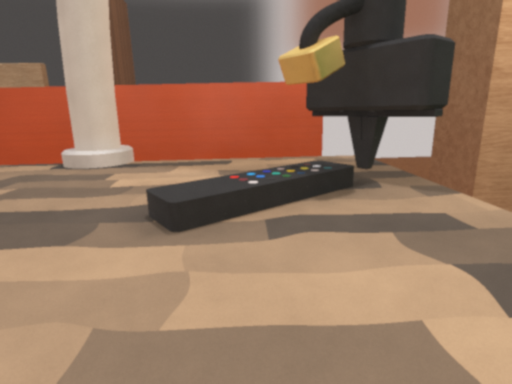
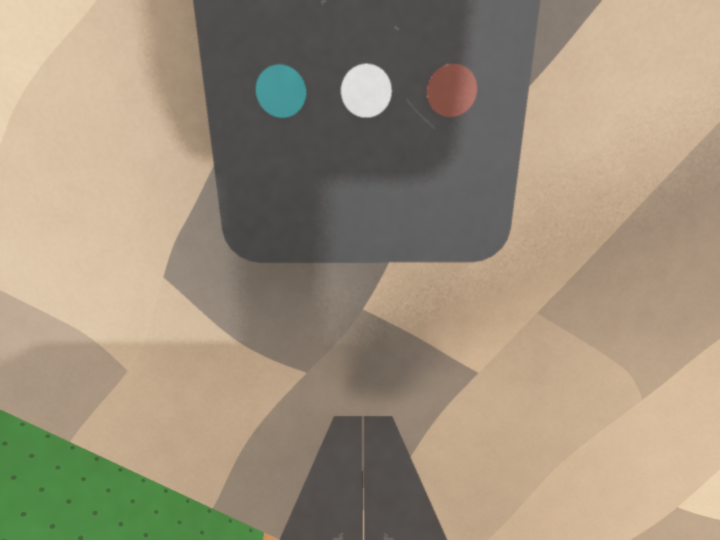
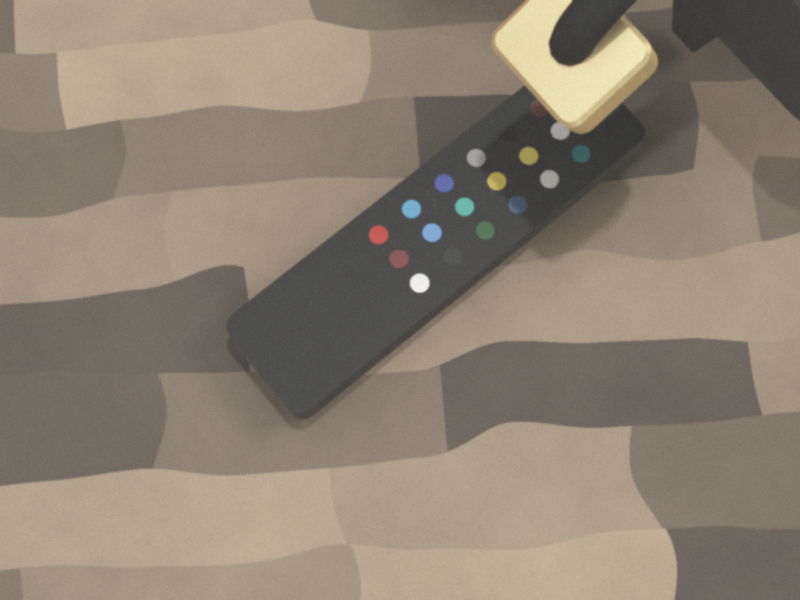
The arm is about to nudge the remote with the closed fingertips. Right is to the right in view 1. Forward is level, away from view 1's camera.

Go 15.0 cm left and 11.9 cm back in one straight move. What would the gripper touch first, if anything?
The remote
